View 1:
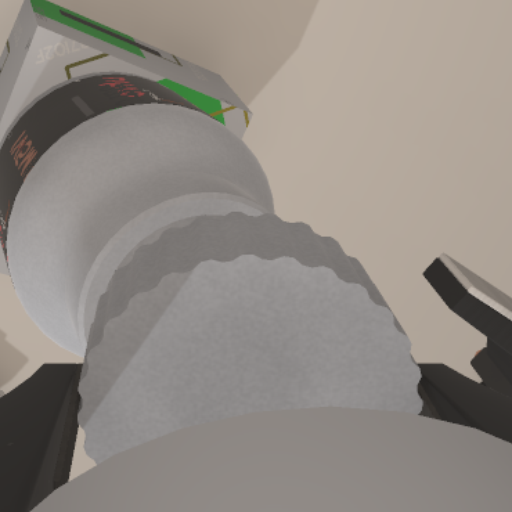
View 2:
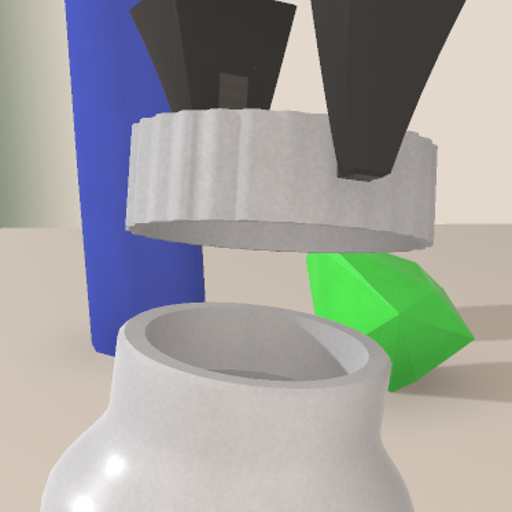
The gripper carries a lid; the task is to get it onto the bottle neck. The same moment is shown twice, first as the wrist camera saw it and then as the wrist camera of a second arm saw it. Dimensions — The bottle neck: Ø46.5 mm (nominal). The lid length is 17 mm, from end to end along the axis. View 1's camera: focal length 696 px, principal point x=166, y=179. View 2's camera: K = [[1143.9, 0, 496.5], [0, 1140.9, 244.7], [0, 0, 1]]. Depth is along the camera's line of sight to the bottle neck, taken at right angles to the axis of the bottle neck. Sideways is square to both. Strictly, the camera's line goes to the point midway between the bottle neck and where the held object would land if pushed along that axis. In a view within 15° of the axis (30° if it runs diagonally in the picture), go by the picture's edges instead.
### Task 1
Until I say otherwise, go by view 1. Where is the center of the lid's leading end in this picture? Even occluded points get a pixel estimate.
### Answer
x=238, y=351
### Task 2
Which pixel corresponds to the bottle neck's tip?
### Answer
x=195, y=305
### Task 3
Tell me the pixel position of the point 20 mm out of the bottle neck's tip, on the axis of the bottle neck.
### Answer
x=238, y=363
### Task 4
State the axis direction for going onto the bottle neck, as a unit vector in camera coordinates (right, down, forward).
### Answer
[-0.33, -0.33, 0.88]
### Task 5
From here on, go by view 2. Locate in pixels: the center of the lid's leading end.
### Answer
x=283, y=238
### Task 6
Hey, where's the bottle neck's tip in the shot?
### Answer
x=259, y=341
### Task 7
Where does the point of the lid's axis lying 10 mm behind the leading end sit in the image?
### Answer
x=286, y=180
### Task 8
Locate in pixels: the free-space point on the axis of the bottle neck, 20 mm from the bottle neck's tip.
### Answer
x=275, y=229
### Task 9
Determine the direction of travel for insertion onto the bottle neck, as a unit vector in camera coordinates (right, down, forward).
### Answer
[-0.18, 0.96, 0.20]
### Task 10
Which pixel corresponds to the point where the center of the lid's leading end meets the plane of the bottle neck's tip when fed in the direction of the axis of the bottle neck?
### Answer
x=267, y=342
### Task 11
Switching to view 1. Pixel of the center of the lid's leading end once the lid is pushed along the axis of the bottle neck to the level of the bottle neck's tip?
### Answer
x=198, y=298
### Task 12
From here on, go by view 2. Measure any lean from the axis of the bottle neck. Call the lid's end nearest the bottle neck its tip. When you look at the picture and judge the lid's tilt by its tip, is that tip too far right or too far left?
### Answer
The tip is too far right.
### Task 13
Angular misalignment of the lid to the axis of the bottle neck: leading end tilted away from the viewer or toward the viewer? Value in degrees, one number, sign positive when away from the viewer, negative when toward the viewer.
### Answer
-19
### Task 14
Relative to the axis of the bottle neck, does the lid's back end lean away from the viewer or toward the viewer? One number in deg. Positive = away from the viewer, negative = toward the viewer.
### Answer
19
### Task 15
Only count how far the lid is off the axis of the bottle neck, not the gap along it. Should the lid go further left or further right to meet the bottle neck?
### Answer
left
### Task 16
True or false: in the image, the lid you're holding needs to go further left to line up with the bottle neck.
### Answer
True
